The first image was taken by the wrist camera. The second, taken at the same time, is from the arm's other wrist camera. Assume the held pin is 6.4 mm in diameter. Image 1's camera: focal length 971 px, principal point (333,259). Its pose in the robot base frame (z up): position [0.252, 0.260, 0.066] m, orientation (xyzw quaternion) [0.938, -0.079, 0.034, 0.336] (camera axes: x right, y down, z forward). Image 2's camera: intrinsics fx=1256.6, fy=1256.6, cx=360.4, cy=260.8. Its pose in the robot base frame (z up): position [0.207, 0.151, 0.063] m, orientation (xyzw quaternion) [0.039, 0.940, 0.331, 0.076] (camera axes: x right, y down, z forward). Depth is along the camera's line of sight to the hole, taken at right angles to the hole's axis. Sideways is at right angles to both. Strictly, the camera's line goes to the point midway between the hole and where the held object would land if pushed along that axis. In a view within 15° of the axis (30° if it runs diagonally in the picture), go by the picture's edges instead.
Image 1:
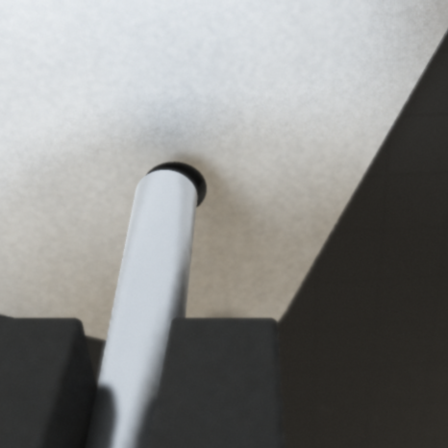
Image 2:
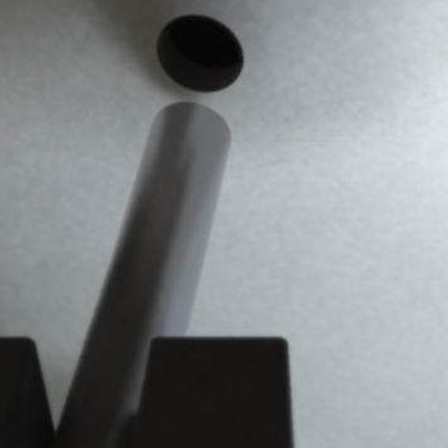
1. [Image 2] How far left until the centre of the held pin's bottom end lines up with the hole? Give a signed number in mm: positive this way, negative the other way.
1.8

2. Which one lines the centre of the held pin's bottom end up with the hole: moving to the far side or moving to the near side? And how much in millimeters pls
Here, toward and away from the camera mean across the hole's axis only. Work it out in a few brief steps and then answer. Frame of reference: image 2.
Image 2: tip at (192,131), hole at (200,54)
Image 1: tip at (166,193), hole at (174,188)
Let g be the gap along the axis, d the offset away from image 2's camera, and s the offset to the right in image 2
s ≈ 1.8 mm
In image 2 it looks 5.8 mm out along the axis: 0.54 g + 0.84 d - 0.01 s = 5.8
In image 1 it looks 0.5 mm out along the axis: 0.57 g - 0.79 d - 0.24 s = 0.5
Solving: g = 5.9 mm, d = 3.1 mm
=> near side, 3.1 mm

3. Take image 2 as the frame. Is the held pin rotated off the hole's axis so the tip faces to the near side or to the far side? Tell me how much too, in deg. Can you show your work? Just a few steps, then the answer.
If it were straight, the held pin would be seen about 36° from end-on
It's seen about 38° from end-on
Its back end leans 38 - 36 = 2° to the far side, so its tip points to the near side
=> near side, 2°
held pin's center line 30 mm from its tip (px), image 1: (137,392)
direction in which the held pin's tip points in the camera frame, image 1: [-0.06, -0.59, 0.81]
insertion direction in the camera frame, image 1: [-0.12, -0.62, 0.77]
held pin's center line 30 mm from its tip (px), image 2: (114,421)
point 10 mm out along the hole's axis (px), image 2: (171,121)
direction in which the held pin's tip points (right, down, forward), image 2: [0.06, -0.67, 0.74]
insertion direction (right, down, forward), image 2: [0.12, -0.63, 0.77]
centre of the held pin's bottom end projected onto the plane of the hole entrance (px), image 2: (208,91)
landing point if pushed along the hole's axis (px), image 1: (167,162)
